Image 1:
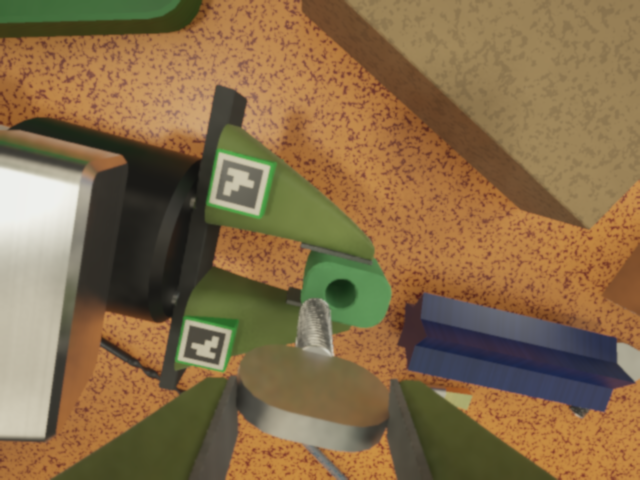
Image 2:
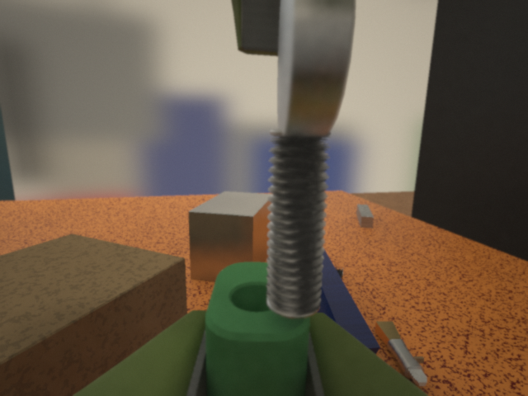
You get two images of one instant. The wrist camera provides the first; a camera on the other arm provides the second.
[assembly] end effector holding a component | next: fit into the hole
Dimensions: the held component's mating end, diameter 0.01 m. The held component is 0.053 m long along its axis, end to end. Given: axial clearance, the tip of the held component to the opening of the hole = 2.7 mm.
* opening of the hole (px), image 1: (340, 294)
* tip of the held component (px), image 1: (315, 311)
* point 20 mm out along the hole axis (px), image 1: (345, 322)
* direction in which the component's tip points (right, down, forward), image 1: [0.00, -0.22, 0.97]
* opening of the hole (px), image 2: (256, 295)
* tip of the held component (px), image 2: (293, 303)
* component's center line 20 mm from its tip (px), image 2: (297, 196)
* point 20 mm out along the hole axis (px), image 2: (258, 201)
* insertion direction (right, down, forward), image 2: [-0.03, 0.97, 0.23]
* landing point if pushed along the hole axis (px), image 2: (292, 316)
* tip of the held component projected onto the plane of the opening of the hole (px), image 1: (315, 308)

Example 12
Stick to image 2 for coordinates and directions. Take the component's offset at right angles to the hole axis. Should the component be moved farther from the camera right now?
Yes

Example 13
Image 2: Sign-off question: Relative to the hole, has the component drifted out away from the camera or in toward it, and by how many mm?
In toward the camera, 6 mm

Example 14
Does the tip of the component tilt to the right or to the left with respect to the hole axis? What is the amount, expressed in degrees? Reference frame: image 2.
1° right

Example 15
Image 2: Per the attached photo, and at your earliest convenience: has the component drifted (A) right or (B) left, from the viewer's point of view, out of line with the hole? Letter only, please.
A

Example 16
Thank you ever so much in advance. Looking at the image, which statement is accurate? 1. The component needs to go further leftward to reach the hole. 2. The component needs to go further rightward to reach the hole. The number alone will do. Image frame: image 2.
1

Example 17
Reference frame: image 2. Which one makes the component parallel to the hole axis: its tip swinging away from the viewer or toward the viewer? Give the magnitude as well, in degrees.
0°

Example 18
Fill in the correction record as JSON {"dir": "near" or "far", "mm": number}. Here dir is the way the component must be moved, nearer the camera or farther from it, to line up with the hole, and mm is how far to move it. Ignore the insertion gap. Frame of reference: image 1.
{"dir": "near", "mm": 4}
